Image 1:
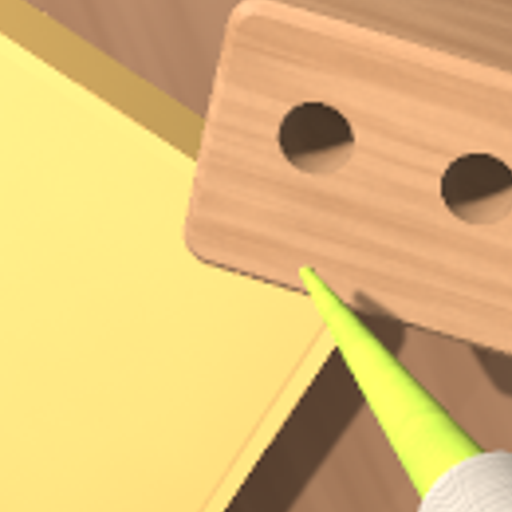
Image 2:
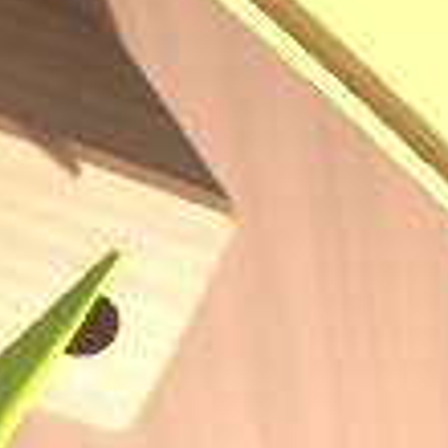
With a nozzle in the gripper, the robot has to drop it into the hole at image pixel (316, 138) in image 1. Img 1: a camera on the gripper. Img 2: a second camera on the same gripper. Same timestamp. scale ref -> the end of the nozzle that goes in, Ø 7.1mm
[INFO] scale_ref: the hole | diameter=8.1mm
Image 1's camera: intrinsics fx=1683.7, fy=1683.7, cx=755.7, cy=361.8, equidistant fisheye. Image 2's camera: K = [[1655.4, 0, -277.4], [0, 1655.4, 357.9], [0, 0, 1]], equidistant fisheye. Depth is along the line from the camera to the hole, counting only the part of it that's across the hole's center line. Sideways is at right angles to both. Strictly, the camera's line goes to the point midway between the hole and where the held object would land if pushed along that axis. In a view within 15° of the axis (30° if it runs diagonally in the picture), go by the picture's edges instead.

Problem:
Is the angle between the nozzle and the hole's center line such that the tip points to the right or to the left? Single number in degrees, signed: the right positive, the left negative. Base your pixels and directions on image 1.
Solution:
-24
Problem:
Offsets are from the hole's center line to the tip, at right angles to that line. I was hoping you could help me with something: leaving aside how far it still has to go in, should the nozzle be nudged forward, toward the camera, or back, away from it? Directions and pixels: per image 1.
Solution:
forward
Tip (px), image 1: (306, 272)
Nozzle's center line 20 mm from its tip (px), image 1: (366, 355)
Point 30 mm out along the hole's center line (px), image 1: (236, 265)
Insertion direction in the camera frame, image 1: [0.00, -0.48, 0.88]
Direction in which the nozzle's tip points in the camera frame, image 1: [-0.50, -0.42, 0.76]
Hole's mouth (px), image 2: (84, 324)
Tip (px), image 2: (114, 256)
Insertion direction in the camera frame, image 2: [0.00, -0.48, 0.88]
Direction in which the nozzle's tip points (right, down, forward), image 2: [0.50, -0.41, 0.76]
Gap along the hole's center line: 7 mm
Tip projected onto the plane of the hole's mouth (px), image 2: (100, 227)
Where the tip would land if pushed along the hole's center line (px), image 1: (322, 242)
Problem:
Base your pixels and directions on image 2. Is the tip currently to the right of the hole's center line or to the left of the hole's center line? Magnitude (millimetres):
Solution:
6 mm right
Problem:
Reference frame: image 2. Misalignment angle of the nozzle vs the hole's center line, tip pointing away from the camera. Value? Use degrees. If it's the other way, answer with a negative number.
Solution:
15
